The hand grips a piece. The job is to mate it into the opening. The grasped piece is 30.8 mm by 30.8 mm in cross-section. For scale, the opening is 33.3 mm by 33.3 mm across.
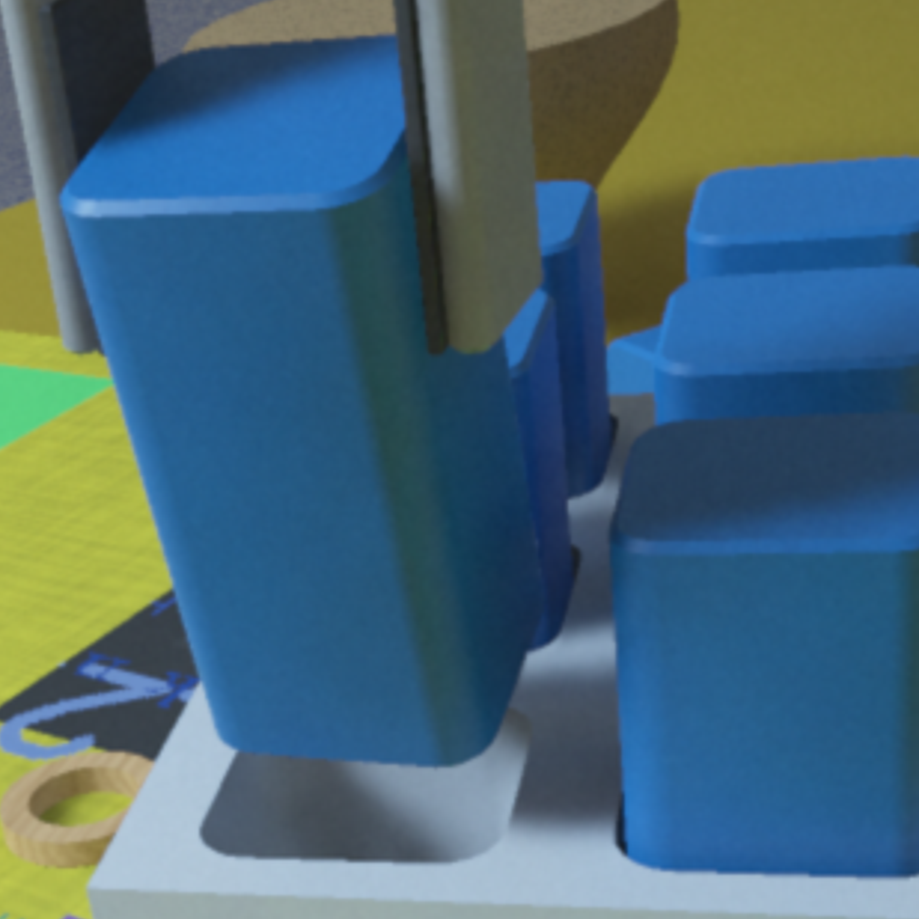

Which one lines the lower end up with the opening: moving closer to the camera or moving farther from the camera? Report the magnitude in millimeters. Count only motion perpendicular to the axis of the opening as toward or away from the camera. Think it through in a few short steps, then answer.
Lower end at [382, 669], opening at [368, 777]
Gap along the axis ≈ 13.2 mm
Pushed straight in, it lands at [395, 774]
Its miss has a component of 0.5 px farther from the camera
Scale that way ≈ 4.66 px/mm
Offset = 0.5 / 4.66 = 0.1 mm
Answer: closer, 0.1 mm
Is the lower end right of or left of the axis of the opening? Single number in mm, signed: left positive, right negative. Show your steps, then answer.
Lower end at [382, 669], opening at [368, 777]
Gap along the axis ≈ 13.2 mm
Pushed straight in, it lands at [395, 774]
Its miss has a component of 26.4 px right
Scale that way ≈ 9.11 px/mm
Offset = 26.4 / 9.11 = 2.9 mm
Answer: -2.9
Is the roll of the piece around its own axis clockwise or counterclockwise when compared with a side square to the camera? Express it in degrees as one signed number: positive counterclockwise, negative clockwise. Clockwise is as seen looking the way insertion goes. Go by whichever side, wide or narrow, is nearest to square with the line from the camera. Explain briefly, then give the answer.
Across its lower end, its midline runs from [257, 661] to [514, 677]
Square to the camera, that would run from [251, 698] to [515, 639]
So it's rolled about 25° clockwise
Answer: -25
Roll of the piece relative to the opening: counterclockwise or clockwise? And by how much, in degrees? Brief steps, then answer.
Across its lower end, its midline runs from [257, 661] to [514, 677]
Matched to the opening, that would run from [253, 671] to [517, 666]
So it's rolled about 7° clockwise
Answer: clockwise, 7 degrees
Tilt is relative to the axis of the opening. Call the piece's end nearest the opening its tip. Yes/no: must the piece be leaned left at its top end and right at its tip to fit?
no
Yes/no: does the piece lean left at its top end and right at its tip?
yes
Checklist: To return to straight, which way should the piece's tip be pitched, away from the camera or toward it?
The tip should be pitched 11° toward the camera.
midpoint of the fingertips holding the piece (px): [300, 319]
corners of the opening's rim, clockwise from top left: [260, 702], [541, 704], [495, 866], [184, 856]
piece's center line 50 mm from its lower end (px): [291, 260]
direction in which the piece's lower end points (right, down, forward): [0.24, 0.74, 0.63]
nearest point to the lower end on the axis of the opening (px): [355, 672]
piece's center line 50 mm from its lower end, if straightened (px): [328, 213]
